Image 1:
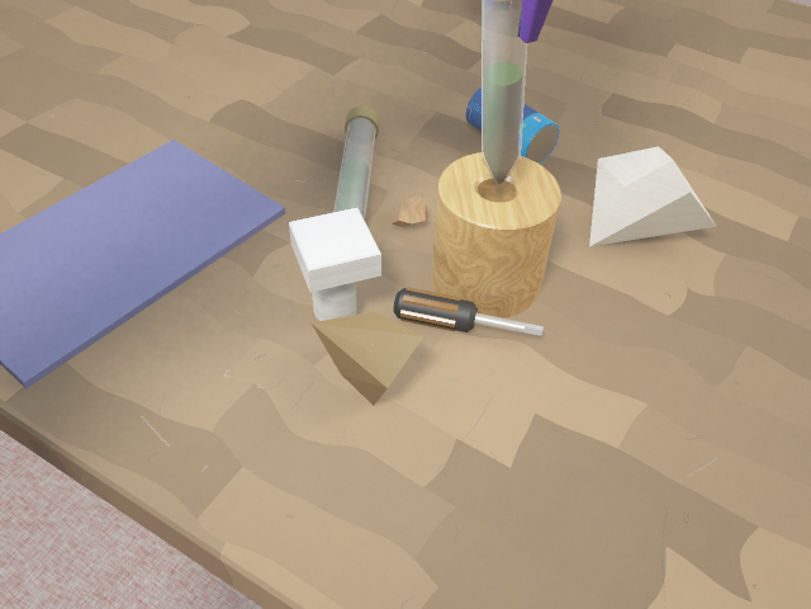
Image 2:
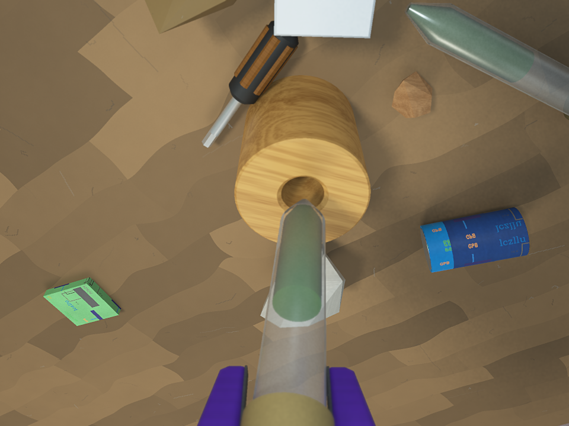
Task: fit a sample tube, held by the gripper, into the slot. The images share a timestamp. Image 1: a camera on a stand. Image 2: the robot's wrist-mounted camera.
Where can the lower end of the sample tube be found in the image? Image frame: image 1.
(500, 181)

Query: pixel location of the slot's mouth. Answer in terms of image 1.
(497, 187)

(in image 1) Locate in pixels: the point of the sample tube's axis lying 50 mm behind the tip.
(502, 106)

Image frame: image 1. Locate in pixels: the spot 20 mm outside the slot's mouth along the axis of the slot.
(502, 156)

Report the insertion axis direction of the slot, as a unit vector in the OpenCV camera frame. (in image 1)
[-0.03, 0.68, 0.73]

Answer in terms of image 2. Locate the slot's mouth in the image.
(302, 196)

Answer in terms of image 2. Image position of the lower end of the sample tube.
(304, 203)

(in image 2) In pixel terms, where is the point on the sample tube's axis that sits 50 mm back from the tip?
(299, 269)

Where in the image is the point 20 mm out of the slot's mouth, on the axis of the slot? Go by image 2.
(303, 224)

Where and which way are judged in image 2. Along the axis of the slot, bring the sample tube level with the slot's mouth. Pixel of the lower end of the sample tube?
(304, 199)

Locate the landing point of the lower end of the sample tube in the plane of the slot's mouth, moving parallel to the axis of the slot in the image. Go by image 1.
(499, 186)

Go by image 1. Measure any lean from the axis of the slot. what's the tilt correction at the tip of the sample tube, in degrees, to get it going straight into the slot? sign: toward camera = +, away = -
+8°

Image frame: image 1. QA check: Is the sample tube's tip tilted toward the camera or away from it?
The tip is tilted 8° away from the camera.

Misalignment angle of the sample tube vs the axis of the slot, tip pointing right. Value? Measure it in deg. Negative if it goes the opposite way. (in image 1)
5

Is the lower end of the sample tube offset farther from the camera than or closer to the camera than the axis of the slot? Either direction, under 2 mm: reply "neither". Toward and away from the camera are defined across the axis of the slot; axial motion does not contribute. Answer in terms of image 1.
neither
